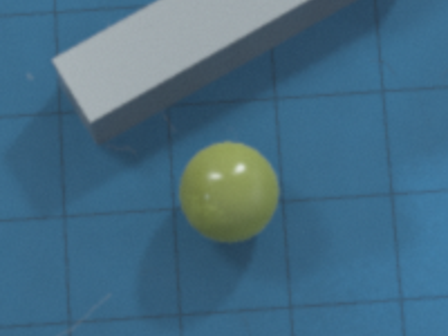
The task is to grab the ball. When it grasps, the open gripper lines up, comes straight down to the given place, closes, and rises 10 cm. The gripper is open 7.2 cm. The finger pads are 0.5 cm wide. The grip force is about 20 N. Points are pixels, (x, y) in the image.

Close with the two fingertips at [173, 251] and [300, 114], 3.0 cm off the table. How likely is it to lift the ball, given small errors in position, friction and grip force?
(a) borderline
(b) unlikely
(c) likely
a
